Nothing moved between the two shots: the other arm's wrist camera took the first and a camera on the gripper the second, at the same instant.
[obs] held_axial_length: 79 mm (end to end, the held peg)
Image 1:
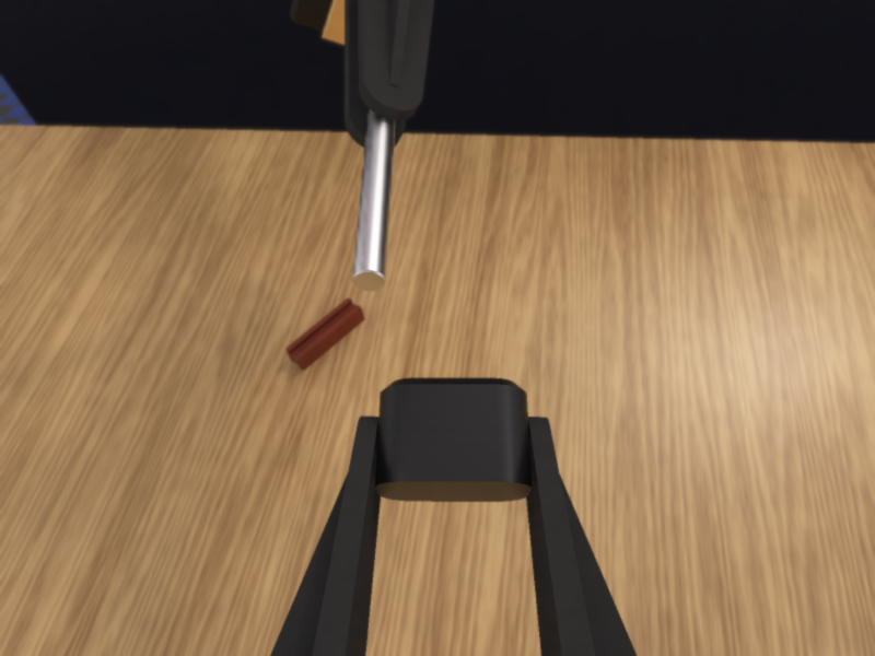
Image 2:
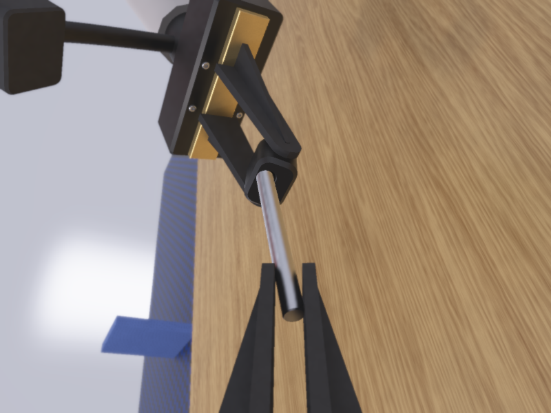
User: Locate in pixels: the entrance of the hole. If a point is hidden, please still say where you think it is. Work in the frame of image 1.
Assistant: (433, 387)

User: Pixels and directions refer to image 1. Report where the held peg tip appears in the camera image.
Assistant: (368, 281)

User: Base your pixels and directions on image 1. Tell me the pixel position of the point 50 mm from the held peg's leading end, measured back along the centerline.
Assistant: (379, 143)

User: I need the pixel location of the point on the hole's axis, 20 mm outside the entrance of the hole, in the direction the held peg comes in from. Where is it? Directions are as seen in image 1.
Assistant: (434, 310)

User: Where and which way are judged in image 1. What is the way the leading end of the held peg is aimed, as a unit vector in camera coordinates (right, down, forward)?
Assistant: [0.00, 0.82, -0.57]

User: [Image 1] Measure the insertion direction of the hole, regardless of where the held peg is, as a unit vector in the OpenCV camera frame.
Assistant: [-0.01, 0.91, -0.41]

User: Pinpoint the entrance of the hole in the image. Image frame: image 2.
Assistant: (267, 177)

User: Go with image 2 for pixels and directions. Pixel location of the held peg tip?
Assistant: (264, 176)

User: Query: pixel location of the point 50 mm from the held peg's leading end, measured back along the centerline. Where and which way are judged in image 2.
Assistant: (280, 253)

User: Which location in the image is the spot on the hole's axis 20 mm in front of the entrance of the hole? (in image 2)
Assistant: (266, 199)

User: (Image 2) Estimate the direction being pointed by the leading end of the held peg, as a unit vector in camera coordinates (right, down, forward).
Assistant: [-0.15, -0.66, 0.74]

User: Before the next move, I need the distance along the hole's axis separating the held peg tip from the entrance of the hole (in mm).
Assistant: 24.1 mm

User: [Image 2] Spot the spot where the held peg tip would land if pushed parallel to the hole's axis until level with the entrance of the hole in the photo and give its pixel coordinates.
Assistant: (266, 151)

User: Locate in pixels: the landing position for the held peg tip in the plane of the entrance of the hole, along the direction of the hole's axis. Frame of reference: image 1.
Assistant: (363, 376)

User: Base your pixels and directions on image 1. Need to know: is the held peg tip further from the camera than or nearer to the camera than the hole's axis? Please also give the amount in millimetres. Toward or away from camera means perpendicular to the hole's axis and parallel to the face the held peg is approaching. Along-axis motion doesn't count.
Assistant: Nearer, 5.9 mm

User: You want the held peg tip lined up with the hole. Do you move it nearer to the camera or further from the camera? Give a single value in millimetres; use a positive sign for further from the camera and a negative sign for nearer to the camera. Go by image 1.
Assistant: 5.9

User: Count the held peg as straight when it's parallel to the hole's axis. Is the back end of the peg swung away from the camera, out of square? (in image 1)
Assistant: Yes

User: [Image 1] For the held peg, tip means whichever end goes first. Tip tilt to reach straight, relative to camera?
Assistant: 10.0° away from the camera.

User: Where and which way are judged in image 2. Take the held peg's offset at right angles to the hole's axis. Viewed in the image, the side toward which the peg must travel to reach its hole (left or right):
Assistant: Right

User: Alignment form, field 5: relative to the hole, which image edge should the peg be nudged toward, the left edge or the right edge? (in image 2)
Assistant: Right edge

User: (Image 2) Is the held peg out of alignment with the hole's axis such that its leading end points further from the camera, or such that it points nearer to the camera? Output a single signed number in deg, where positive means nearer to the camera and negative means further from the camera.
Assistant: 2.6

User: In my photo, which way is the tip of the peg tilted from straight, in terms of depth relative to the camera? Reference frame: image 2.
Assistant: Toward the camera
